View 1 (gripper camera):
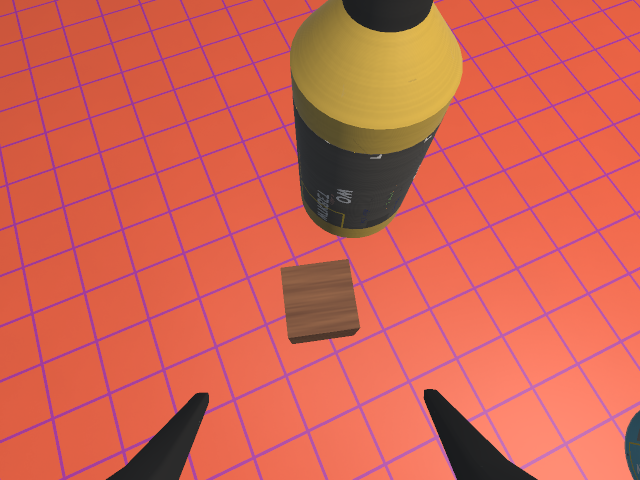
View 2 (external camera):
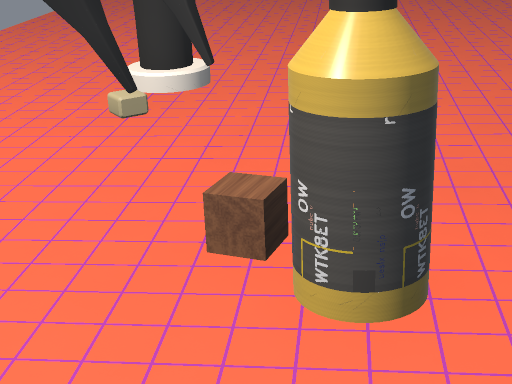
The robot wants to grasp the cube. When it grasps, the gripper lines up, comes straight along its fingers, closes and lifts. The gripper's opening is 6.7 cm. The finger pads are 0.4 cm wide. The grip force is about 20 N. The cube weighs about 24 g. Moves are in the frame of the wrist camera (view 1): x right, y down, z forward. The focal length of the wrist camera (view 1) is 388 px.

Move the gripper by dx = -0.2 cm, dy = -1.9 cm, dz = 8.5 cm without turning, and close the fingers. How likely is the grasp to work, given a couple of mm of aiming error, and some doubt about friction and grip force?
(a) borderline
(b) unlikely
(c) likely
c

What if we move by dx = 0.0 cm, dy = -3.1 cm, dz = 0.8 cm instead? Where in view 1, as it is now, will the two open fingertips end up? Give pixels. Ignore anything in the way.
(216, 293) and (417, 291)

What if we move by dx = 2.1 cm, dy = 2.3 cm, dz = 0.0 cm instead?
(275, 470) and (489, 466)

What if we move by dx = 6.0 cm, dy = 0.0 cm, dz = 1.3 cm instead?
(394, 381) and (586, 379)

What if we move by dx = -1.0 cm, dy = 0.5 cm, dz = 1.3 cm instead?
(190, 395) and (384, 393)

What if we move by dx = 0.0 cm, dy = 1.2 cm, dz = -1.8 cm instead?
(189, 469) and (442, 465)
